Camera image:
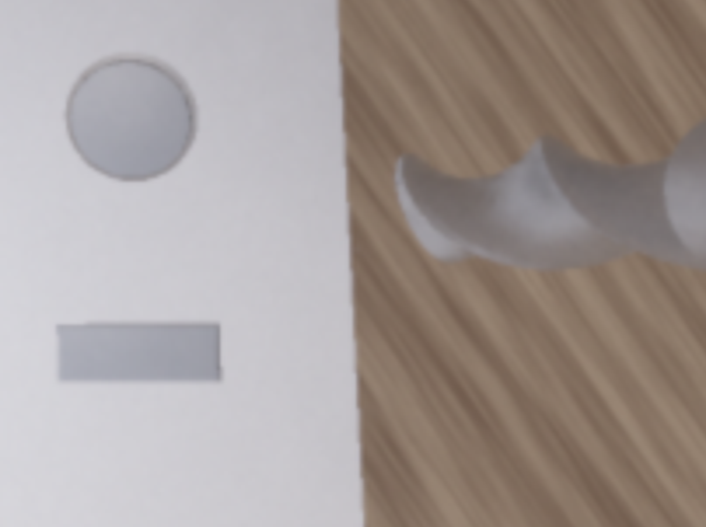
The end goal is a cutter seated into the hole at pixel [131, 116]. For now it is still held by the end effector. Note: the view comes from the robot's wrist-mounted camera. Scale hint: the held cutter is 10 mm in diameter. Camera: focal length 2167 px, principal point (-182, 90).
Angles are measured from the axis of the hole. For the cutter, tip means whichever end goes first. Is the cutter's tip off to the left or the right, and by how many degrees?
The left, 10°
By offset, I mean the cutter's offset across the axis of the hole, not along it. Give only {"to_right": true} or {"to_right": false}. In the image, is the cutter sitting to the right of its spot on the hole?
{"to_right": true}
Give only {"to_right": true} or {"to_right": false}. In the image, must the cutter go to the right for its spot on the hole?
{"to_right": false}
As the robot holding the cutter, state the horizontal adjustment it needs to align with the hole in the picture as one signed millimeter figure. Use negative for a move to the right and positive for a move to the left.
+21 mm
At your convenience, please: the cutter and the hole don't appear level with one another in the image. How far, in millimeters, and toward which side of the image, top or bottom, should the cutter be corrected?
Toward the top, 15 mm
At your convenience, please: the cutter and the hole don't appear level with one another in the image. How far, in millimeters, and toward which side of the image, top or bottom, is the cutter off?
Toward the bottom, 15 mm
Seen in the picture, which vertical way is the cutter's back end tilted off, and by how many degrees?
Down, 7°
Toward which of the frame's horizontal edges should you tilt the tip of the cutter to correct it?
Toward the bottom edge
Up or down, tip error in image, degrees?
Up 7°
